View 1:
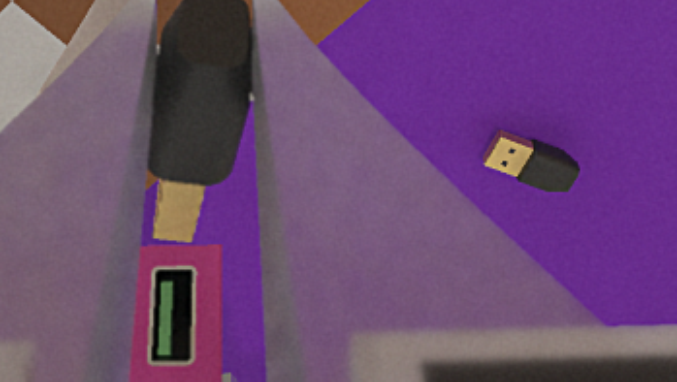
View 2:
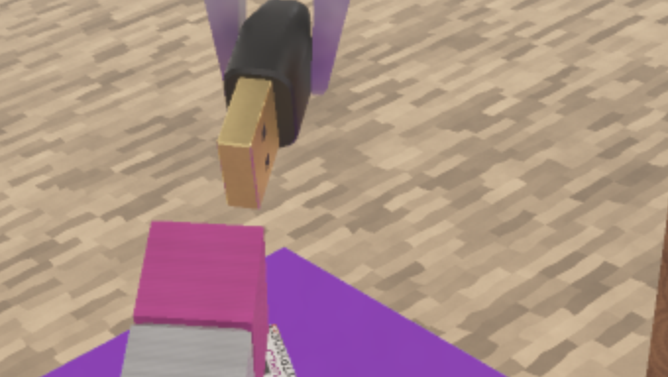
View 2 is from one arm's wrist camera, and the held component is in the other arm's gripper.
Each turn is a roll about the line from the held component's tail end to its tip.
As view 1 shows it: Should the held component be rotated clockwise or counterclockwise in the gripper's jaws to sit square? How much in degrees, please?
Counterclockwise, 3°
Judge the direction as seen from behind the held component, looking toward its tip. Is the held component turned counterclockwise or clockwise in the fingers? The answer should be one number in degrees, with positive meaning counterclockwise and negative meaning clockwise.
-3
